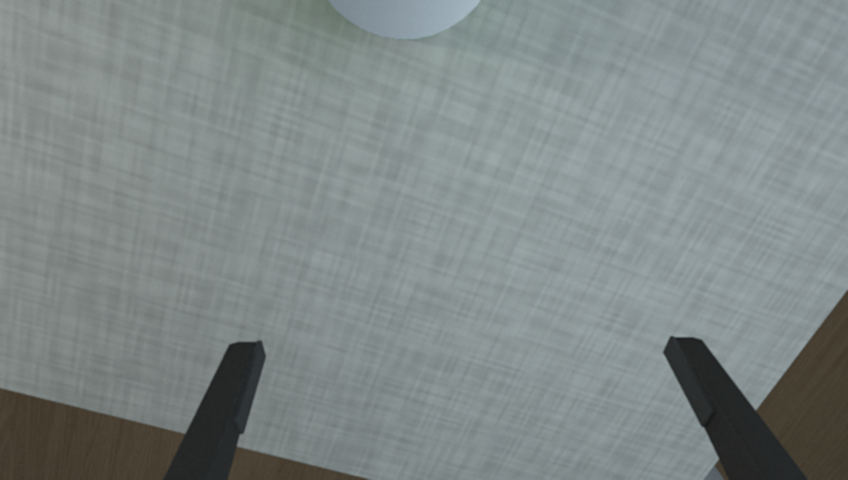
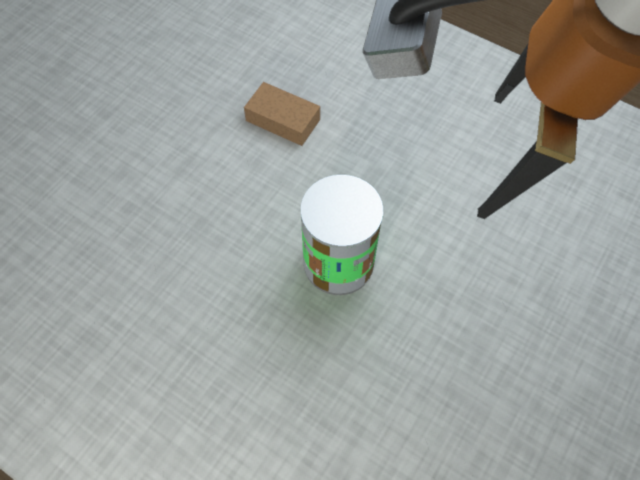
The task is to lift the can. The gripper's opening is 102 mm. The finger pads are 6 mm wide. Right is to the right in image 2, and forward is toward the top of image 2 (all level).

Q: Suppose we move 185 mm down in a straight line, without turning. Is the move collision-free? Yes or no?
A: Yes
